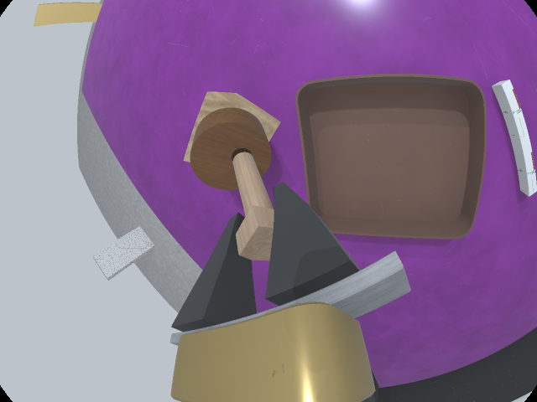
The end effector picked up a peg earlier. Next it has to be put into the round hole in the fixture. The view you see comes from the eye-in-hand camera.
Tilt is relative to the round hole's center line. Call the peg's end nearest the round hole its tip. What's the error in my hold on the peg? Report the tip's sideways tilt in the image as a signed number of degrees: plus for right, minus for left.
-4°
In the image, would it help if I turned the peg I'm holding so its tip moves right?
Yes
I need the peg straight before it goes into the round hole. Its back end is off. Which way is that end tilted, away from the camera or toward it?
Toward the camera.
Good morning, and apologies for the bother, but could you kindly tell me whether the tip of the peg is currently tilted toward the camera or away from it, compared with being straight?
Away
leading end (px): [243, 161]
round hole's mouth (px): [241, 157]
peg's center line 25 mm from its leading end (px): [248, 177]
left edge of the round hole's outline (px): [231, 158]
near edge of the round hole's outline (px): [240, 148]
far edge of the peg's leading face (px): [244, 169]
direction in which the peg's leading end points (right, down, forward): [-0.26, -0.67, 0.70]
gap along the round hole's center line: 0.0117 m
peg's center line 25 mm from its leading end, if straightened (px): [246, 179]
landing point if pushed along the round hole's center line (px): [242, 154]
